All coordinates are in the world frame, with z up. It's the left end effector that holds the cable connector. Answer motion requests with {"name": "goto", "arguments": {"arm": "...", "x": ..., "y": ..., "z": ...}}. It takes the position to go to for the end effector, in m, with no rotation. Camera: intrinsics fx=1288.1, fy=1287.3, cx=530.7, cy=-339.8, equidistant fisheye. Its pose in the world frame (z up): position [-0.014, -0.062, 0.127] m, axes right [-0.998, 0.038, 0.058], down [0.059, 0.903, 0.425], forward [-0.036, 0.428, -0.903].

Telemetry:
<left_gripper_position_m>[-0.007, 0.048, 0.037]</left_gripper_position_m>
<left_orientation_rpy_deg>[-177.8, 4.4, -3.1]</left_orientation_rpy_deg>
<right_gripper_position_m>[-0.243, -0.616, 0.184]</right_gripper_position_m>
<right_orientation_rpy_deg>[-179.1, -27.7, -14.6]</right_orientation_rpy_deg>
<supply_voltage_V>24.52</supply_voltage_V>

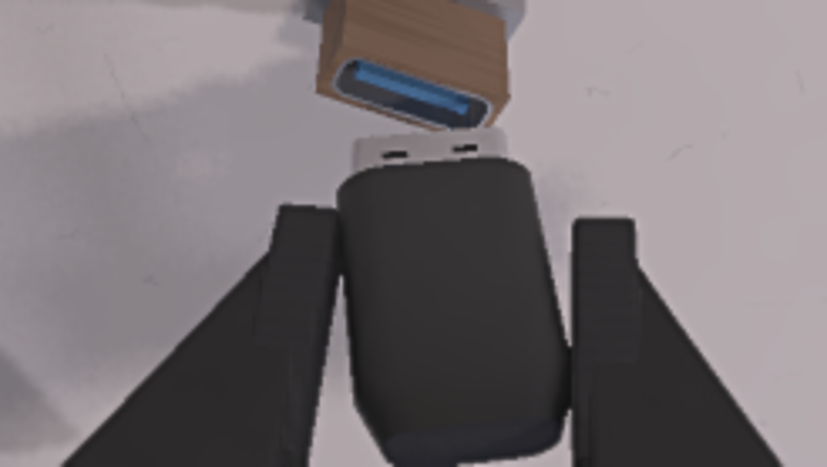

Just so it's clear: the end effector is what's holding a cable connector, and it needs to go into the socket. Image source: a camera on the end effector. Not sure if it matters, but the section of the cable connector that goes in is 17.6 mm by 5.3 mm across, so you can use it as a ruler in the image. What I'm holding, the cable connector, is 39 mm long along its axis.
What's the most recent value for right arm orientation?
[-179.1, -27.7, -14.6]
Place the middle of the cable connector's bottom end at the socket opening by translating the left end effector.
{"name": "goto", "arguments": {"arm": "left", "x": -0.005, "y": 0.047, "z": 0.030}}
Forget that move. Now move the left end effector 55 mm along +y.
{"name": "goto", "arguments": {"arm": "left", "x": -0.007, "y": 0.103, "z": 0.037}}
